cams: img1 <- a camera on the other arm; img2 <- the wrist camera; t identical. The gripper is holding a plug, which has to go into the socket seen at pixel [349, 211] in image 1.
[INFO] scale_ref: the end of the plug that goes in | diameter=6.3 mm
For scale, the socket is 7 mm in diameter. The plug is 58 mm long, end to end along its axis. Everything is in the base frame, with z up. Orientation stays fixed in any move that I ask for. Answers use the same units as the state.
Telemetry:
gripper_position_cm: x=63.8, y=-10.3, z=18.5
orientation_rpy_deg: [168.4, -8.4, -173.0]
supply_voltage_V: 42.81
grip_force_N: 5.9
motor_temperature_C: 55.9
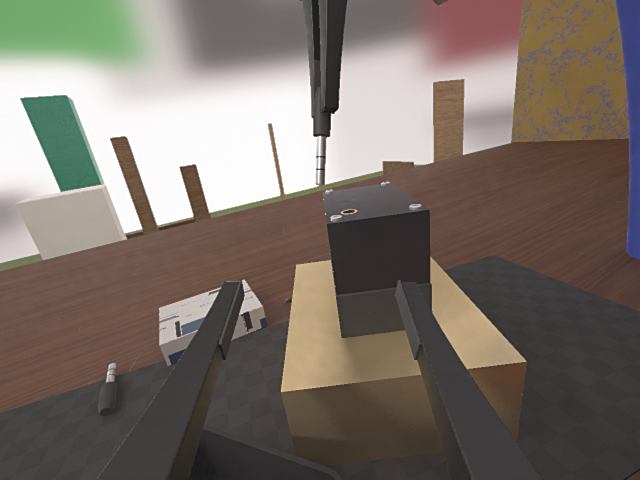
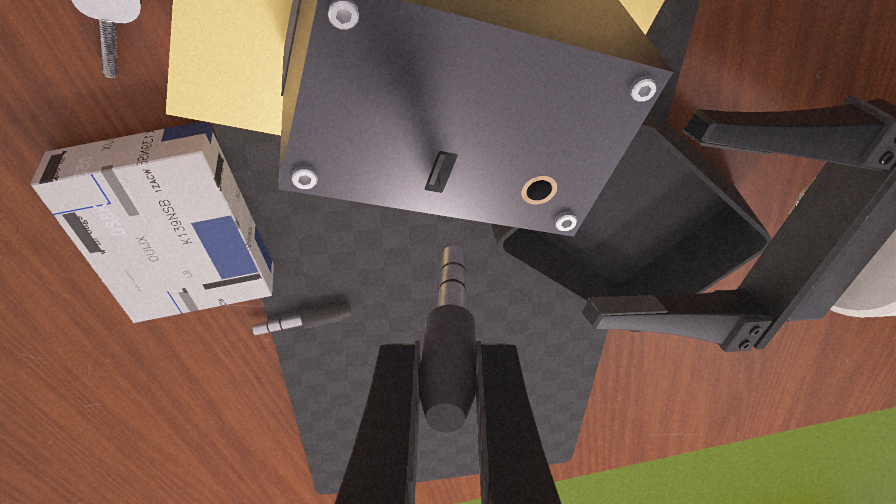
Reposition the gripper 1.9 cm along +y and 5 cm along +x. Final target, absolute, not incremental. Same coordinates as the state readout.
x=68.8, y=-8.4, z=18.5
